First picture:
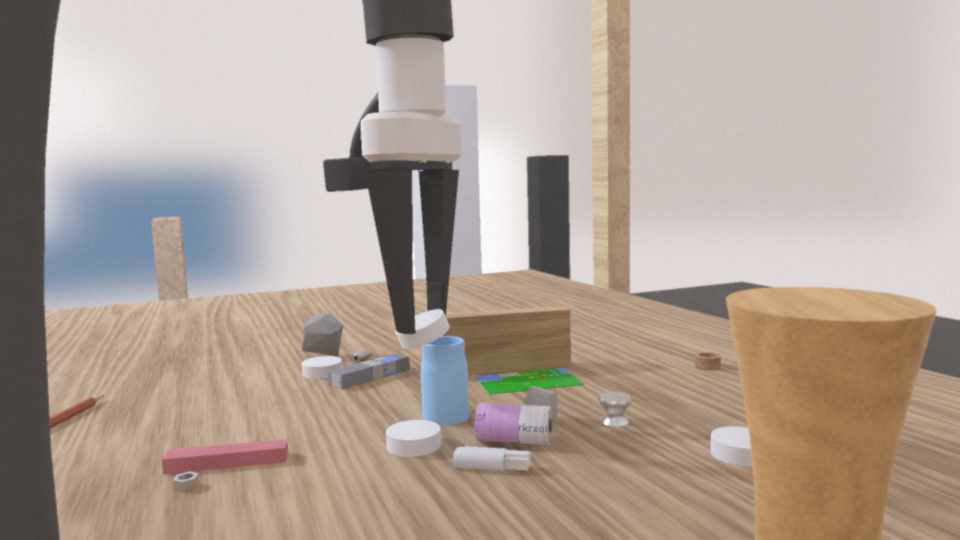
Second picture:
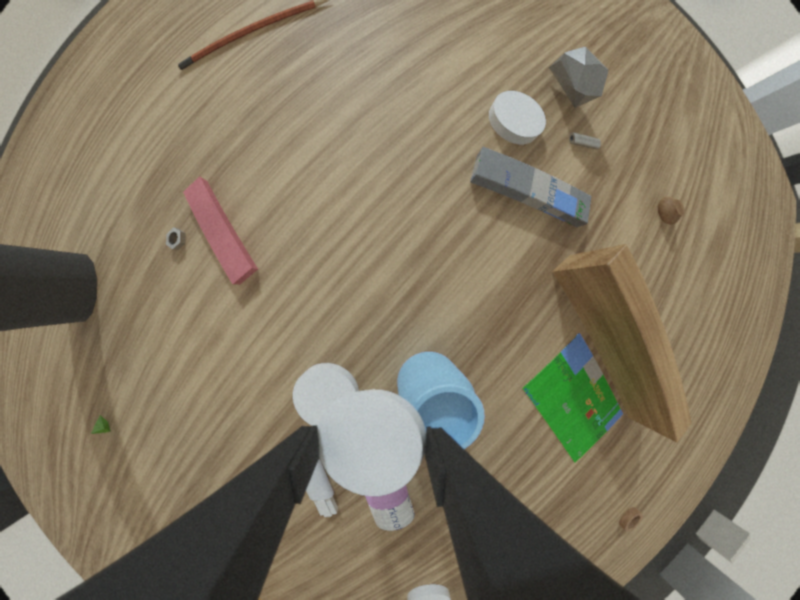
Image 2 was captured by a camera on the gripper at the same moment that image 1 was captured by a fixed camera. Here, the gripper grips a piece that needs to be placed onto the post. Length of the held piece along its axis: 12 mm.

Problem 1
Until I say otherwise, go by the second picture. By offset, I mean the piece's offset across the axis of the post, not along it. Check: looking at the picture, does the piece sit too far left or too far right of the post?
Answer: Too far left
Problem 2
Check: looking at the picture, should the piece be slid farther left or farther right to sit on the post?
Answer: Farther right
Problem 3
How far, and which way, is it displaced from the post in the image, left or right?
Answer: 28 mm left
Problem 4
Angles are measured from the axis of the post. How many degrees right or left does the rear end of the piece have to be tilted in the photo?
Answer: 12° right.
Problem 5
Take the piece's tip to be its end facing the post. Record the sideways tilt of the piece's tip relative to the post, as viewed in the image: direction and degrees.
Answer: Right, 12°
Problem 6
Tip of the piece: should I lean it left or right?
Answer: Left.
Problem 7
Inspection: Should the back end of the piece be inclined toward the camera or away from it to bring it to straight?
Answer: The back end should be inclined 18° away from the camera.
